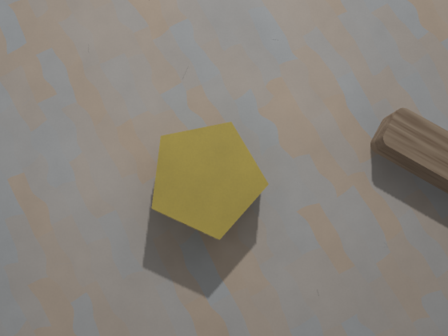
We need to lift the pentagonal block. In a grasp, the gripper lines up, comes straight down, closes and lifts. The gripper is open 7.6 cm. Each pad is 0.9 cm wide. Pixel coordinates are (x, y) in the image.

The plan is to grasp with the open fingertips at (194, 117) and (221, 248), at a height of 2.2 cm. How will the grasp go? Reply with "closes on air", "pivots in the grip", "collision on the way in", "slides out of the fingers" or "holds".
holds
